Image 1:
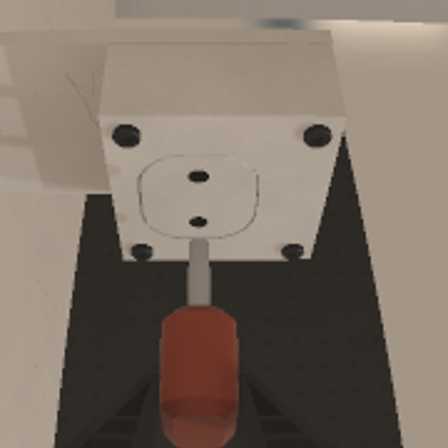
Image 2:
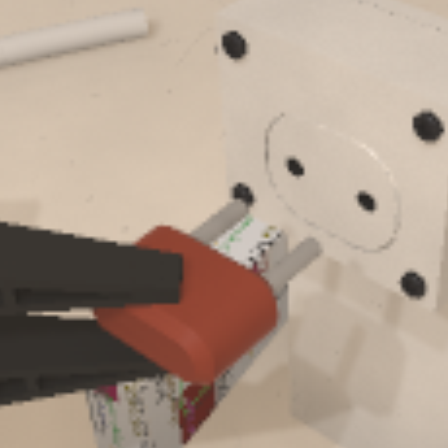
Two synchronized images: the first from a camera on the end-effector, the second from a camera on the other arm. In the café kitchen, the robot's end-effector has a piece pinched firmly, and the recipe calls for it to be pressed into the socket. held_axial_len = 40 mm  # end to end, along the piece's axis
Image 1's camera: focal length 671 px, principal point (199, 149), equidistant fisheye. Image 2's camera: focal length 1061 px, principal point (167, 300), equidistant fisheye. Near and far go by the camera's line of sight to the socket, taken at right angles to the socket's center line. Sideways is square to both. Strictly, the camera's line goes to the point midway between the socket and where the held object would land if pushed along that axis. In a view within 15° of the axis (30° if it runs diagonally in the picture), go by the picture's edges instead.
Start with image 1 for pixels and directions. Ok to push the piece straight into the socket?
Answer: Yes. It's lined up and straight, so slide it straight in.
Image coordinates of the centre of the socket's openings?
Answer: (198, 200)
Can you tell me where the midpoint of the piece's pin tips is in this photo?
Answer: (199, 263)
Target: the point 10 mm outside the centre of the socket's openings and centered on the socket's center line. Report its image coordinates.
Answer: (198, 235)
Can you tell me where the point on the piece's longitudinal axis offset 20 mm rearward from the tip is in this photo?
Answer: (199, 345)
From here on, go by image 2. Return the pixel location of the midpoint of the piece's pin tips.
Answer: (278, 225)
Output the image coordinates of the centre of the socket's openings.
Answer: (329, 183)
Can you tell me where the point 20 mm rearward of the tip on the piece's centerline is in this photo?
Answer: (211, 278)
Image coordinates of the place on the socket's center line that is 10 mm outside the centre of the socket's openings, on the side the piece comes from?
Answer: (300, 207)
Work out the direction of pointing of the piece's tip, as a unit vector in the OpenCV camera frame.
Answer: [0.69, -0.55, 0.47]
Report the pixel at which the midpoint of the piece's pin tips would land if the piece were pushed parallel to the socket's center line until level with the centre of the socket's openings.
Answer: (330, 183)
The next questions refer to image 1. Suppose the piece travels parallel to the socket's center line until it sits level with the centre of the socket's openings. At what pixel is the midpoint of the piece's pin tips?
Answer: (199, 200)
